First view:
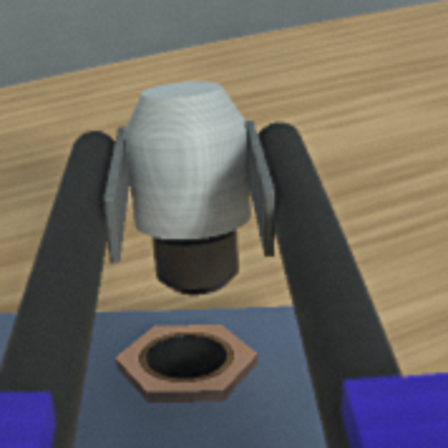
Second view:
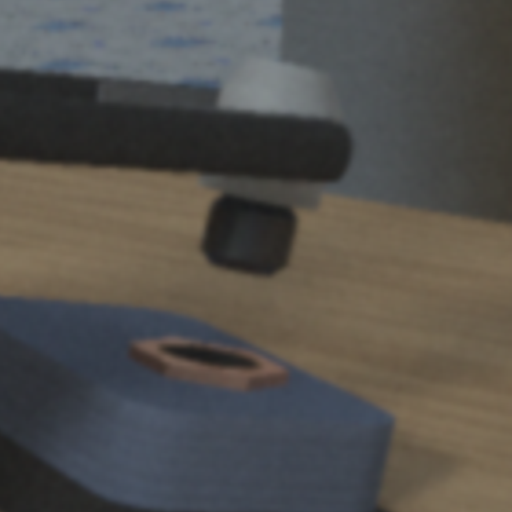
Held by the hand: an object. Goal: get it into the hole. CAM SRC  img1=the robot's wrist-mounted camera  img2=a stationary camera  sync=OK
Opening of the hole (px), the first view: (186, 356)
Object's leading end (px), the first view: (198, 282)
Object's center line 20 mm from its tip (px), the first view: (190, 188)
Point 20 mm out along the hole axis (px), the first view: (182, 272)
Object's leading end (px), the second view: (240, 270)
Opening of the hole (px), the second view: (210, 356)
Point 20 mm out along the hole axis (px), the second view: (234, 252)
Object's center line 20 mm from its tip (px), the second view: (266, 166)
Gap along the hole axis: 17 mm
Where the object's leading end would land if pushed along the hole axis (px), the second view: (220, 361)
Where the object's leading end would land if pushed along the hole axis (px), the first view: (201, 354)
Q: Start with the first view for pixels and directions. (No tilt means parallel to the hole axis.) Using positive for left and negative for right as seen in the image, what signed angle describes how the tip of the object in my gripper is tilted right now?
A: -2°
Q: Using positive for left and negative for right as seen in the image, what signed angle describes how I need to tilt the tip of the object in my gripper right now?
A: 2°
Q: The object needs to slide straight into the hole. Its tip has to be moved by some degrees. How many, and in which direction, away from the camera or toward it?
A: 3 degrees, away from the camera.
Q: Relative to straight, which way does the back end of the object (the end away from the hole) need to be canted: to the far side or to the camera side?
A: Camera side
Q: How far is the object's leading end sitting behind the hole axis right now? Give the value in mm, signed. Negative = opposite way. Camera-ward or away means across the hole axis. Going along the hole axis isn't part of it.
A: 0
